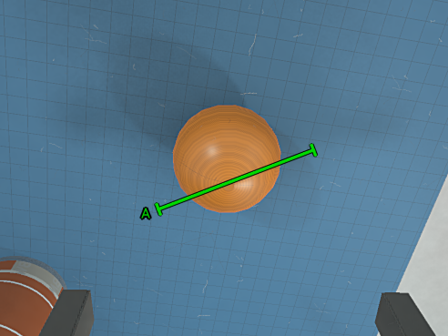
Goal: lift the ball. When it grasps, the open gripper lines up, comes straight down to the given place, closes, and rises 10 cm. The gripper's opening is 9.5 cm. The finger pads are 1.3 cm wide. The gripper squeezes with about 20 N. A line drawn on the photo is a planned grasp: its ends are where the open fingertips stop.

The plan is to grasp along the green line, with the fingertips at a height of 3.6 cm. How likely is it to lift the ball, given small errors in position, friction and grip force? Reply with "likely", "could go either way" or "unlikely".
likely
